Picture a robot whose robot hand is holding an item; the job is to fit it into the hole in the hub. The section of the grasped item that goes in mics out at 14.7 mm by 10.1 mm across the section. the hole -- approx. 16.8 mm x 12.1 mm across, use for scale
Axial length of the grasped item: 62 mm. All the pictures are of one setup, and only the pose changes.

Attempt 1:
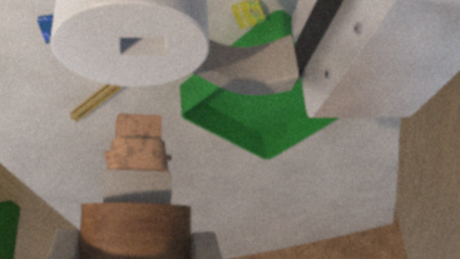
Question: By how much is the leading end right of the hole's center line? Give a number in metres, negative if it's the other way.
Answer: -0.0010

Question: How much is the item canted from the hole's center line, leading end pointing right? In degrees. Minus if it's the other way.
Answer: -1

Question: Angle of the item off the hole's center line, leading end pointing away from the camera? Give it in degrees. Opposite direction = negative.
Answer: -10

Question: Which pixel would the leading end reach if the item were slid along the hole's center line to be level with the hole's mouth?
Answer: [140, 49]

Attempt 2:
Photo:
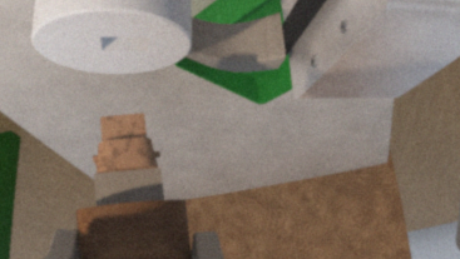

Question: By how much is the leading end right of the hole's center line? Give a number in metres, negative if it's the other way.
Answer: 0.0000

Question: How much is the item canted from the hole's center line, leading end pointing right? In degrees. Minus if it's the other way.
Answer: -6

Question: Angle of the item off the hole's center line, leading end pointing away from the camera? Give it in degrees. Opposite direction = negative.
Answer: 0

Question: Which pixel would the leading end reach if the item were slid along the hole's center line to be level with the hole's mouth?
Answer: [124, 43]

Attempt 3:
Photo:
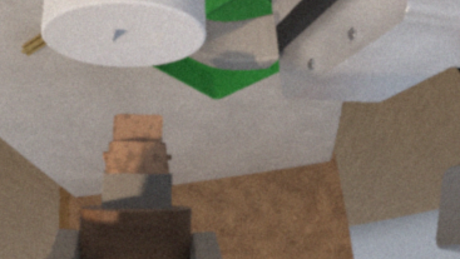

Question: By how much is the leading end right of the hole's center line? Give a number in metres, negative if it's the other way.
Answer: +0.0003

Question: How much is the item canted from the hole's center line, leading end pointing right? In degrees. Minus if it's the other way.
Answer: 0

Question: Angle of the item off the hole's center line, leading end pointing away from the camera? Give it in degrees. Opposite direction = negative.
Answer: -9

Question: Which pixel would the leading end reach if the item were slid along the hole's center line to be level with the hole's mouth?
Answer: [138, 33]

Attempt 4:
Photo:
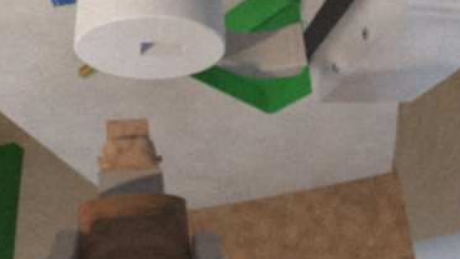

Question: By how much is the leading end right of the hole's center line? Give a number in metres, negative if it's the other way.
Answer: -0.0128

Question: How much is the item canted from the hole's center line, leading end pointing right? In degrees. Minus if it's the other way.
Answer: -5

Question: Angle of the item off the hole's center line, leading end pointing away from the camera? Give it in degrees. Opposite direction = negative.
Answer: +10

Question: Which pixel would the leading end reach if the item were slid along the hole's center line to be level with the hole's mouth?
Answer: [129, 47]

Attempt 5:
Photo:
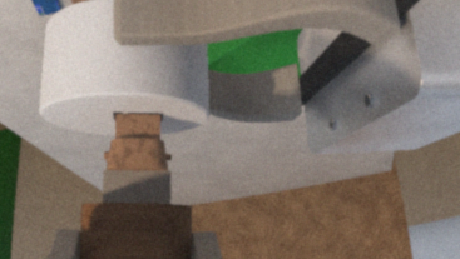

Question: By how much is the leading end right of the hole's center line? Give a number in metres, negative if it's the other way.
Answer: 0.0000

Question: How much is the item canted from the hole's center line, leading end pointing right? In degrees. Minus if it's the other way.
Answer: 0

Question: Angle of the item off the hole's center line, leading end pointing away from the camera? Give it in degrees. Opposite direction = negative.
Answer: 0

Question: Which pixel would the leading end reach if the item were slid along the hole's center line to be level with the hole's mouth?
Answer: [138, 117]

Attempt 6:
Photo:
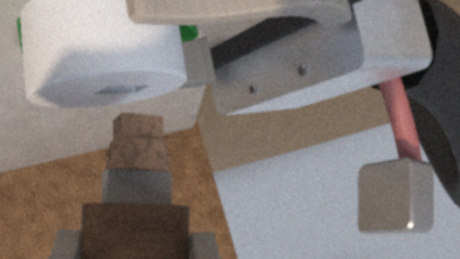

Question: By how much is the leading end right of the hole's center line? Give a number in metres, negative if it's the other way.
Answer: +0.0043

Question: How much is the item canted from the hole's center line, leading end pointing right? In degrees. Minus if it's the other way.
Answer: +8

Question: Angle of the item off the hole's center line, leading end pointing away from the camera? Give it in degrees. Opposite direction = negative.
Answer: +6

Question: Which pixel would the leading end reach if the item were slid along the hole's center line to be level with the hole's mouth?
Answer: [133, 82]

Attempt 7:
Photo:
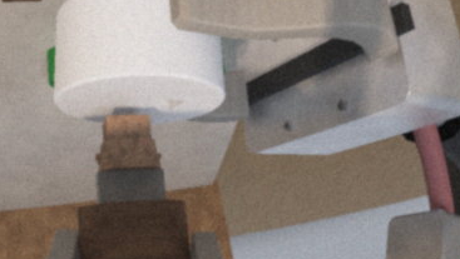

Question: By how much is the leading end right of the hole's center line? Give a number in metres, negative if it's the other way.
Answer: -0.0105

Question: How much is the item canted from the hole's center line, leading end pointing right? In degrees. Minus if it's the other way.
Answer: -3

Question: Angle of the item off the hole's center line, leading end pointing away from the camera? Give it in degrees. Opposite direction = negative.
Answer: +2

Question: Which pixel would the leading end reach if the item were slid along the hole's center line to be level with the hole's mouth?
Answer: [125, 105]

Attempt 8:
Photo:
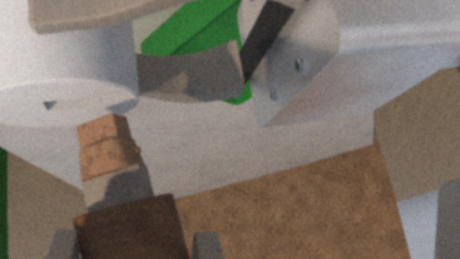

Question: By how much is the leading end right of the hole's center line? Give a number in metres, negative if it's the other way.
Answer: +0.0105

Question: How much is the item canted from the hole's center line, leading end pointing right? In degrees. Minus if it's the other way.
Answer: -9

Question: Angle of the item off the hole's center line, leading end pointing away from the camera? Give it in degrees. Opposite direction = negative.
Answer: +1

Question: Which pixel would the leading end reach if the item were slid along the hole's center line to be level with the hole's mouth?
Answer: [99, 102]
